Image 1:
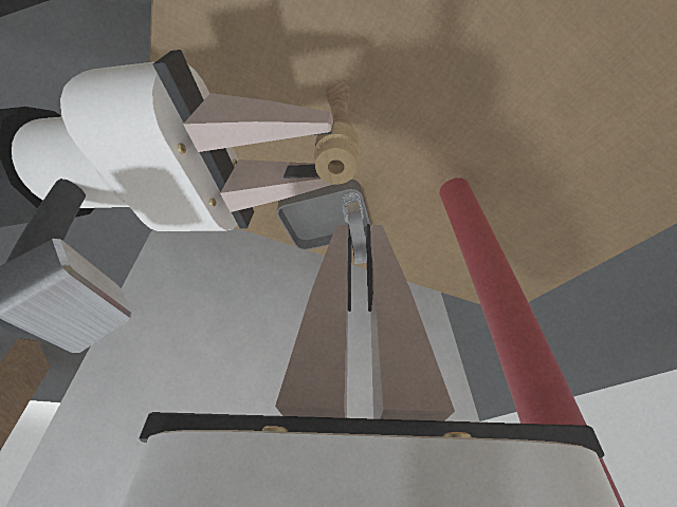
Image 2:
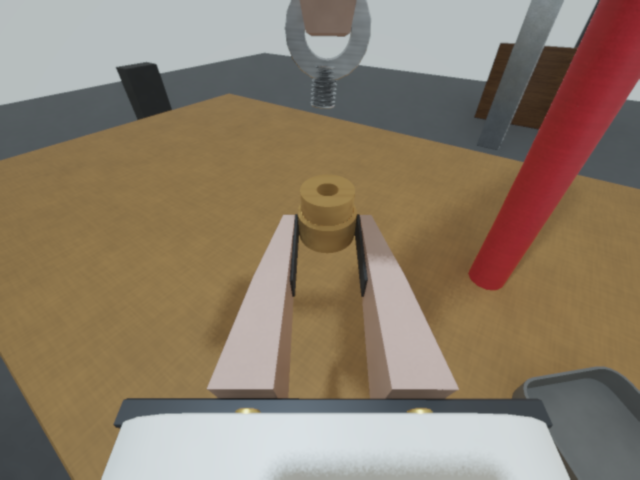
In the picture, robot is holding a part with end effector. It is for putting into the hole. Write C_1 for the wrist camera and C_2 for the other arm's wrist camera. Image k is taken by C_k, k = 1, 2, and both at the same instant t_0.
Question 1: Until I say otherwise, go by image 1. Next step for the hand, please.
Tilt the part's rear end 7.2 degrees to the left and 3.3 degrees nearer to the camera, pivoting on its tip. Shift the part 7 mm to the left and 3 mm further from the camera. Then guide it straight in.
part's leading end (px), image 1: [350, 198]
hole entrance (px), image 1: [336, 167]
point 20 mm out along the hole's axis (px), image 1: [334, 192]
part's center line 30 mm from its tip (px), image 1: [360, 254]
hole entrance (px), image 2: [327, 189]
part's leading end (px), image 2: [322, 105]
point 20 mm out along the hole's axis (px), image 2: [328, 138]
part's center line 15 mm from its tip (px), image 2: [326, 50]
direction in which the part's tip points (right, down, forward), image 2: [-0.07, 0.78, 0.63]
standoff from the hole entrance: 28 mm
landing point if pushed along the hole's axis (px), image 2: [322, 178]
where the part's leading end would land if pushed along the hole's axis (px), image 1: [351, 162]
